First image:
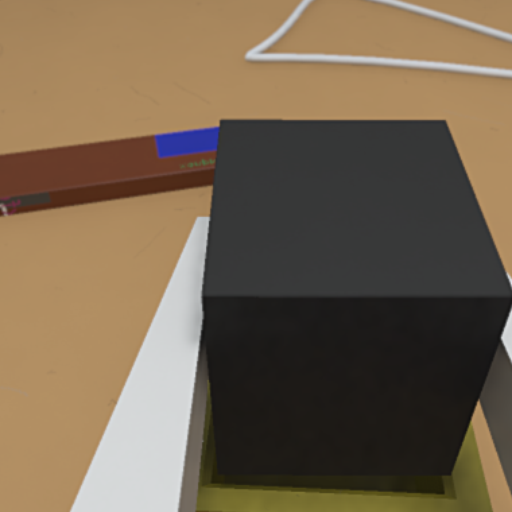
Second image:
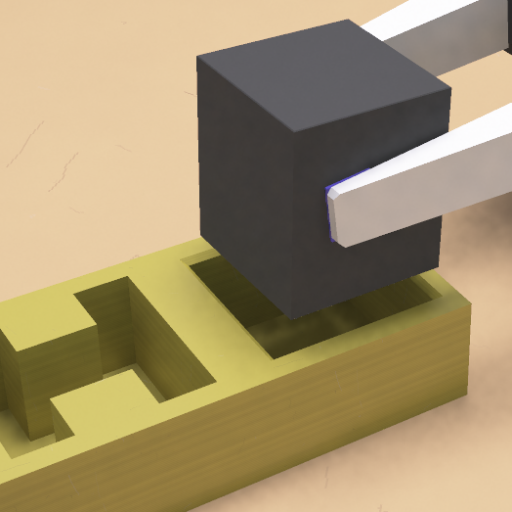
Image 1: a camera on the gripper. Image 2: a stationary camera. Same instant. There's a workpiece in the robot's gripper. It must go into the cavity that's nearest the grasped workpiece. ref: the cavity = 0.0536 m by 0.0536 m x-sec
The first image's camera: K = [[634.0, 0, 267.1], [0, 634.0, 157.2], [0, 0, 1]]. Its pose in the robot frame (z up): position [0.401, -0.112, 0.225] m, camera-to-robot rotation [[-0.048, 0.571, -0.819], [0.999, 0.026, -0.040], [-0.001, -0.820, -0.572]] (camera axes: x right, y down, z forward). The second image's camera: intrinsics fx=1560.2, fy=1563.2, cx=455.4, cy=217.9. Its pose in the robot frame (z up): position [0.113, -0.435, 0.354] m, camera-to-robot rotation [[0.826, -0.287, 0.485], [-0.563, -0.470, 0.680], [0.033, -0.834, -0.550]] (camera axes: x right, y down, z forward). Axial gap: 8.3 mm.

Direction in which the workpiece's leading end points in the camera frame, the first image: [0.00, 0.79, 0.61]
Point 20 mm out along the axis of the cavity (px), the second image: (308, 221)
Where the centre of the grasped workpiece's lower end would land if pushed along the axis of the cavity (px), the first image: (324, 393)
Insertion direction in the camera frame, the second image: [-0.03, 0.83, 0.55]
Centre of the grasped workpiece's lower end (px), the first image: (325, 373)
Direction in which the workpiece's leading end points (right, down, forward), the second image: [-0.07, 0.85, 0.52]
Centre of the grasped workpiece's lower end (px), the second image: (318, 251)

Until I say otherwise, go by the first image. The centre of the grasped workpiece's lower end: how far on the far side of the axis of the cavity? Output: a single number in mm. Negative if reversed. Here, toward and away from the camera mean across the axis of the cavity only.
-3

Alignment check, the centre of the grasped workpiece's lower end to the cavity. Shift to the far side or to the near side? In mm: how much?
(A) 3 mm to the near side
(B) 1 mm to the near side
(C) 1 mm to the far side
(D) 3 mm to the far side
D
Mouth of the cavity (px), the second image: (309, 277)
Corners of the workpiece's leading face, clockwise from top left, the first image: (229, 294), (409, 294), (450, 476), (217, 475)
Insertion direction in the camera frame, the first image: [0.00, 0.82, 0.57]
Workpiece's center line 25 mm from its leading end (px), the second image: (320, 179)

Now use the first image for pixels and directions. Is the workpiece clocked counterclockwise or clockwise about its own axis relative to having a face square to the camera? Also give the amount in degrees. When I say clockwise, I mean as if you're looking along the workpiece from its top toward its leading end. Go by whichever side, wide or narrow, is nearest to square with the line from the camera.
Counterclockwise, 9 degrees
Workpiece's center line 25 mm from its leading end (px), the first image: (332, 308)
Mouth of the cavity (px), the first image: (324, 383)

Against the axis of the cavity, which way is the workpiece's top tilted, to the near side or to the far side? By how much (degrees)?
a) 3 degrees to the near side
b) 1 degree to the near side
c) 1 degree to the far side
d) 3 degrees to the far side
a
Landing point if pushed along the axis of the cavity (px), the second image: (318, 274)
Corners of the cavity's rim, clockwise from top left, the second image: (188, 260), (340, 210), (433, 294), (273, 354)

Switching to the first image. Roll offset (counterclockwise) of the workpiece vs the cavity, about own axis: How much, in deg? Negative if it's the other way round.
3
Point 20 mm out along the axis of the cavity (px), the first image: (328, 332)

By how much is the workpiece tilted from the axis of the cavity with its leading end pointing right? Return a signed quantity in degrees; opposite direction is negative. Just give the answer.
-1
